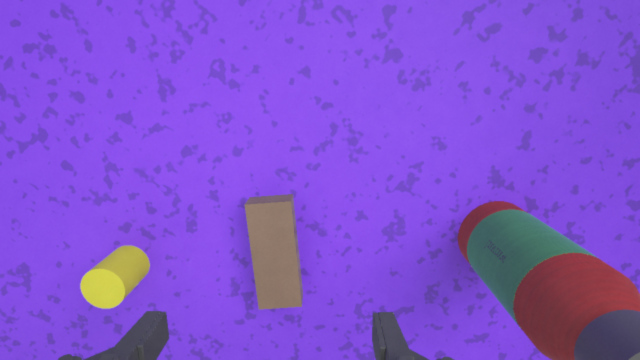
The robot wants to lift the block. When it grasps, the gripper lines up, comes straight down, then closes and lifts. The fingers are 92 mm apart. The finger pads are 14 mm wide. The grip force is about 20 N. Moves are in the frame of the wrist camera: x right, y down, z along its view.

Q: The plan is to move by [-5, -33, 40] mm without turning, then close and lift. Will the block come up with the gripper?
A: Yes

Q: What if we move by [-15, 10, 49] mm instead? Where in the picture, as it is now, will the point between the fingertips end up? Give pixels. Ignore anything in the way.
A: [254, 309]

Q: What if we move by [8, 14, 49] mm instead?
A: [295, 316]
